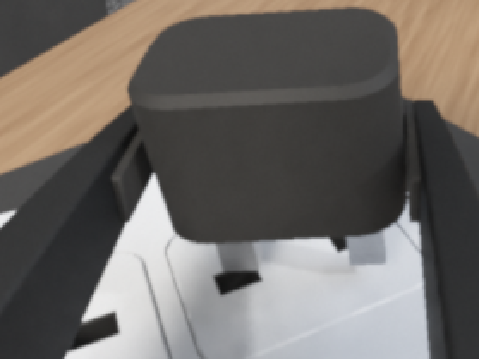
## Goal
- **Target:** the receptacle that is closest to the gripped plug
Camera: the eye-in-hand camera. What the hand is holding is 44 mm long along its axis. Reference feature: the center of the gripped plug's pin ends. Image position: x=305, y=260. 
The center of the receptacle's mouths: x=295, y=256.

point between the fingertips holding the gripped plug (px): x=286, y=117
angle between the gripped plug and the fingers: 84°
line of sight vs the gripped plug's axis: 41°
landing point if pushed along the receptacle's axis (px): x=306, y=273
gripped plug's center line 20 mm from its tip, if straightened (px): x=300, y=167
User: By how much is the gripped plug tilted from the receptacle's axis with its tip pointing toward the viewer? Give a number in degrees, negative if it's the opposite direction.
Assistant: -5
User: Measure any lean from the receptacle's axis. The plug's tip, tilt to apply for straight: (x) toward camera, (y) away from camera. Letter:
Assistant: x
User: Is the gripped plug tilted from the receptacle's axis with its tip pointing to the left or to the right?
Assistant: right
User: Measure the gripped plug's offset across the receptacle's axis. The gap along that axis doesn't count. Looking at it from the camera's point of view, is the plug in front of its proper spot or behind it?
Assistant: front
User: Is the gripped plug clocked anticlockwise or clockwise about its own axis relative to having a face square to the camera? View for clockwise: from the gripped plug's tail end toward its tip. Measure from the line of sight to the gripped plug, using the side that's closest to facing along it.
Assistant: clockwise
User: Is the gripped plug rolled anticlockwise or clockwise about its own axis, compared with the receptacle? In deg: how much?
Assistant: 28° clockwise
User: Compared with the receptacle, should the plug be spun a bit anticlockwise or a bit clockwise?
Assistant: anticlockwise
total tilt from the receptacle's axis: 7°
